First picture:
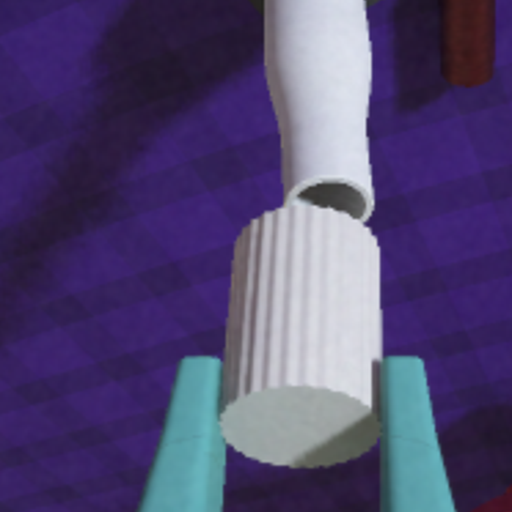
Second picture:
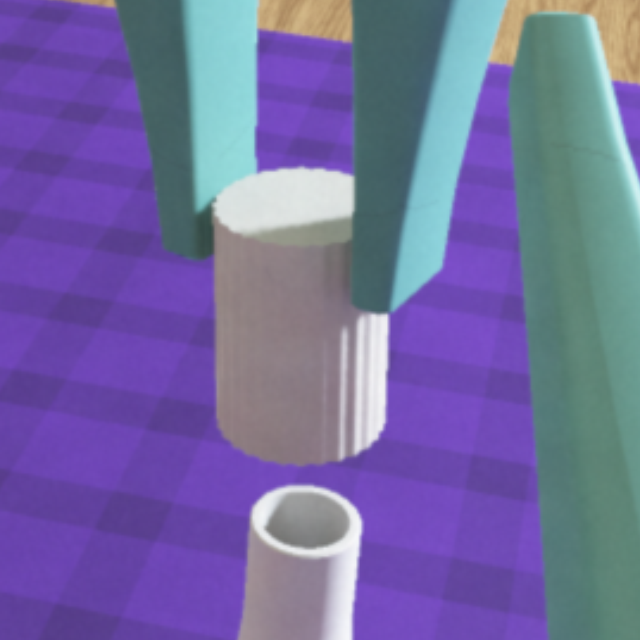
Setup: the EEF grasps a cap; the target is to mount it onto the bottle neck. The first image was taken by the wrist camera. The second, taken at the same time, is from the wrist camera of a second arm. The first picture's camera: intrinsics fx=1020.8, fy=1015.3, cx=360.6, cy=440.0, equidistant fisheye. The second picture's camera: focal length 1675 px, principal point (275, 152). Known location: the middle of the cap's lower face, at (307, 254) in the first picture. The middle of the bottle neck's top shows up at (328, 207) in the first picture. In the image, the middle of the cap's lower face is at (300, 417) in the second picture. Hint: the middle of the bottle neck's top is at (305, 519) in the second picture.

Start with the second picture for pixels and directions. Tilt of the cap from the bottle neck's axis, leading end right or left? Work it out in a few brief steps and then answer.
Leading end at (300, 417)
20 mm back along its center line: (301, 260)
If it were straight, that would be at (313, 264)
The difference has a component of 11.8 px left
At about 9.3 px/mm, that's 11.8 / 9.3 = 1.3 mm
Its back end leans asin(1.3 / 20) = 4° that way, so its leading end points right
Answer: Right

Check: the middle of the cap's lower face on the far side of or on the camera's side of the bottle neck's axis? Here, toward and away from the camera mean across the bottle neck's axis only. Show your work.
The second picture: leading end at (300, 417), bottle neck at (305, 519)
The first picture: leading end at (307, 254), bottle neck at (328, 207)
Let g be the gap along the axis, d the offset away from the second picture's camera, and s the offset to the right in the second picture
s ≈ -1.6 mm
In the second picture it looks 11.1 mm out along the axis: 0.78 g + 0.63 d = 11.1
In the first picture it looks 5.9 mm out along the axis: 0.73 g - 0.61 d - 0.3 s = 5.9
Solving: g = 10.9 mm, d = 4.1 mm
Answer: Far side

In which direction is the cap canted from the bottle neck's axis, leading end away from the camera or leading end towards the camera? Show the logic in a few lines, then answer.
Leading end at (300, 417)
20 mm back along its center line: (301, 260)
If it were straight, that would be at (313, 264)
The difference has a component of 3.5 px away from the camera
At about 4.69 px/mm, that's 3.5 / 4.69 = 0.7 mm
Its back end leans asin(0.7 / 20) = 2° that way, so its leading end points towards the camera
Answer: Towards
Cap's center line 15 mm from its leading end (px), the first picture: (303, 347)
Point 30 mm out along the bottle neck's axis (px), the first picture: (342, 387)
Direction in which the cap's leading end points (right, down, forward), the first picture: [0.00, -0.87, 0.50]
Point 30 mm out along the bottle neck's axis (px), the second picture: (325, 293)
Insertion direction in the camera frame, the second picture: [-0.06, 0.89, 0.45]
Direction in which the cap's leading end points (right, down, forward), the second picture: [0.00, 0.91, 0.41]
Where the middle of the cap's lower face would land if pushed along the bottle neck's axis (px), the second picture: (293, 494)
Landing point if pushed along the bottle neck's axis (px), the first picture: (303, 194)
